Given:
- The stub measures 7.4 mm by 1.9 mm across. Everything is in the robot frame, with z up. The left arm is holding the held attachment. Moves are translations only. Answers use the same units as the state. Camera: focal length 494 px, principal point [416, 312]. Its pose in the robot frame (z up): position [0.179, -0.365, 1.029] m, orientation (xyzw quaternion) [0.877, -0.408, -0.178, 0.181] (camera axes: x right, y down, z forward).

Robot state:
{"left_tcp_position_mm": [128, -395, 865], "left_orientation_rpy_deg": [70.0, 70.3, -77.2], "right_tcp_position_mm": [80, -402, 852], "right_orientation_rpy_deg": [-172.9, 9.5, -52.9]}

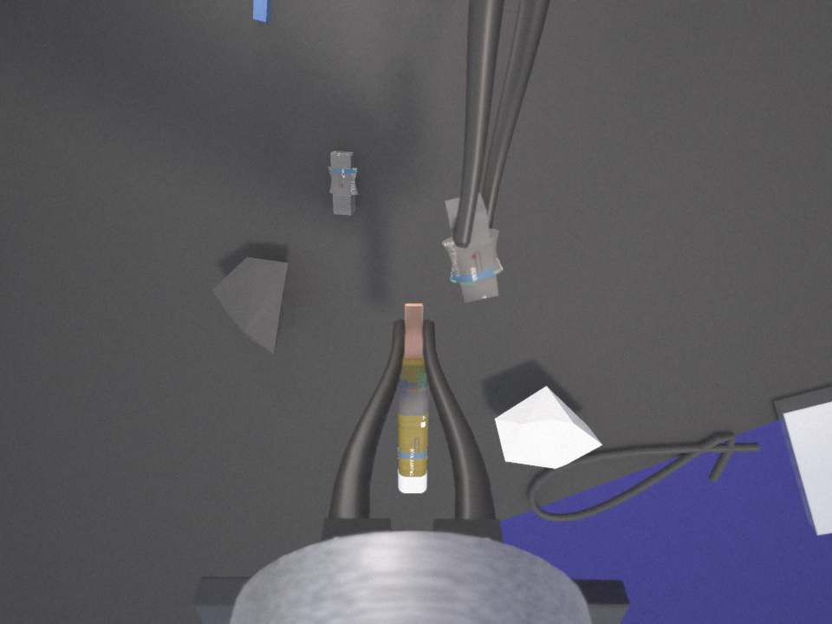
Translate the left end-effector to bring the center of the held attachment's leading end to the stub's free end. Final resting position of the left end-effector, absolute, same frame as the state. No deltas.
[108, -378, 868]

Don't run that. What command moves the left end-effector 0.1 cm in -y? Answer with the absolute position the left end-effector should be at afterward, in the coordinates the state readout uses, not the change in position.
[128, -396, 865]
